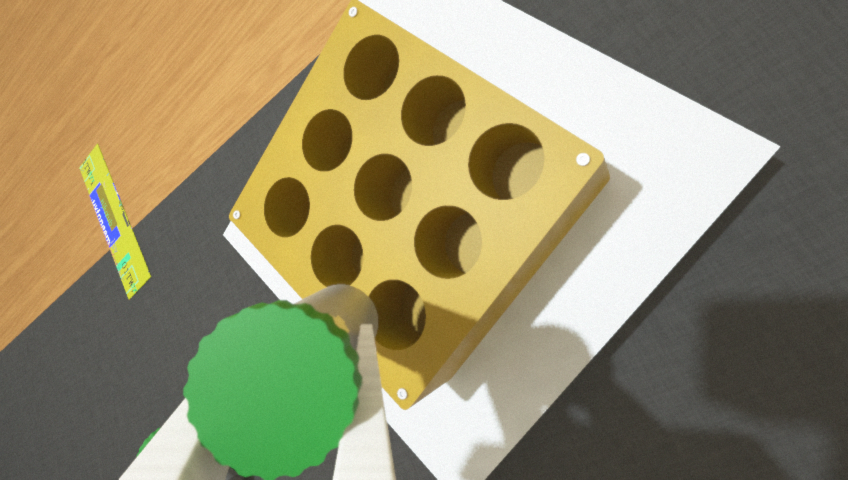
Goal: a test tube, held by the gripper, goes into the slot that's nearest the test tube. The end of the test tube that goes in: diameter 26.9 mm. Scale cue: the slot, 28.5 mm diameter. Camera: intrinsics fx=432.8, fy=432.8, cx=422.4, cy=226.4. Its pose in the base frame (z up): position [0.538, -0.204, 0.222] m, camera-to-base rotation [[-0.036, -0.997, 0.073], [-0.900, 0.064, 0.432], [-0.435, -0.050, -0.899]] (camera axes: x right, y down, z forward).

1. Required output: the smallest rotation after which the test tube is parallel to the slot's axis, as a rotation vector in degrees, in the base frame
[-26, 2, 0]

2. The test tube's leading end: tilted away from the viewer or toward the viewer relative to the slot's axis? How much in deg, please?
away, 25°

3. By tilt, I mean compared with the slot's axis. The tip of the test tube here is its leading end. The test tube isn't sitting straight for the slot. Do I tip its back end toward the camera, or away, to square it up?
Away

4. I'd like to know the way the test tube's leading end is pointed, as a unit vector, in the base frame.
[0.04, 0.43, -0.90]

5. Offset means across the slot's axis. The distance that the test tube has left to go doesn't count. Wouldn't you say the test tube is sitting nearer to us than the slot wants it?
No

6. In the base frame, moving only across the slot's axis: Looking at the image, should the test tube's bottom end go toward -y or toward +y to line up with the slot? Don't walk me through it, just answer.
-y

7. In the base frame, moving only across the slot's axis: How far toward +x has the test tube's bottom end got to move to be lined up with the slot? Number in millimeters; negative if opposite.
-0.7

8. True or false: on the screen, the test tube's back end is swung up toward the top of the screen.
False
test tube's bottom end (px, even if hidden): (341, 321)
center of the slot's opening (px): (394, 314)
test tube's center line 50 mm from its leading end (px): (302, 359)
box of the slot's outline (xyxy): [364, 279, 425, 350]
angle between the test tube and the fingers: 36°
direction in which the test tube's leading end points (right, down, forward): [0.00, 0.03, 1.00]
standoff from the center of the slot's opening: 25.4 mm
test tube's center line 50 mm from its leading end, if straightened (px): (223, 350)
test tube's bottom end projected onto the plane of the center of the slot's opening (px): (378, 312)
